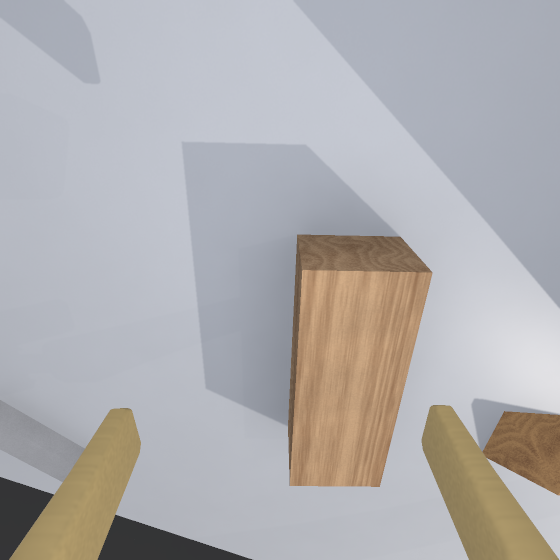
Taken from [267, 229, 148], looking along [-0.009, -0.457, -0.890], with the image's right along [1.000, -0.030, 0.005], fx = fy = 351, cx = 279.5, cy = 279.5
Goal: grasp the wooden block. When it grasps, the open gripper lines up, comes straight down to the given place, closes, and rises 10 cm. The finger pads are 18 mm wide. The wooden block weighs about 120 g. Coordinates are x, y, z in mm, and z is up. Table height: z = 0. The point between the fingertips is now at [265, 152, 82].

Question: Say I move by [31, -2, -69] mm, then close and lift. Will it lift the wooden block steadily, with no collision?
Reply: Yes.
